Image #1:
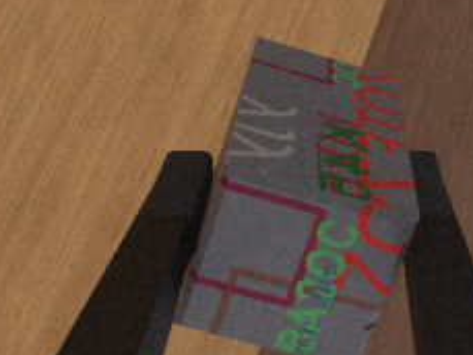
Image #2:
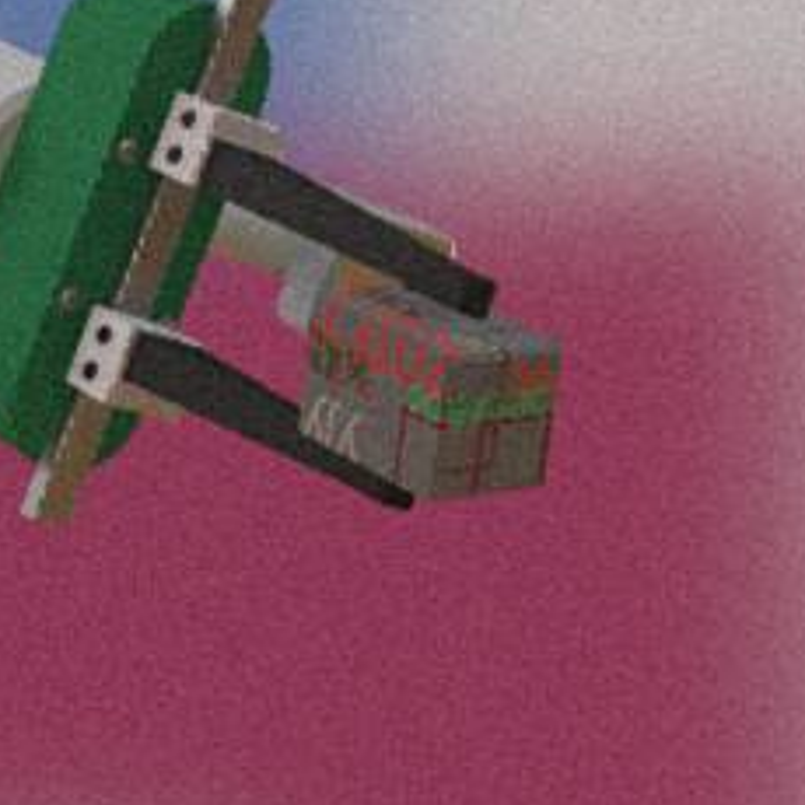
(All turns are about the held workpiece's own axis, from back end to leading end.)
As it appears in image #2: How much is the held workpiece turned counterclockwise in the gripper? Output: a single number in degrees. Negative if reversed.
18

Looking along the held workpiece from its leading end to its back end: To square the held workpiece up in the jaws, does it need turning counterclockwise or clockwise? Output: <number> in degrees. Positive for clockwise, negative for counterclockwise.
18

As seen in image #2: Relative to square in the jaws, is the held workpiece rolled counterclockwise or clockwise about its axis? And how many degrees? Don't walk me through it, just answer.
counterclockwise, 18°

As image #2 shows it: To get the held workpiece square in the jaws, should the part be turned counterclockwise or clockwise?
clockwise
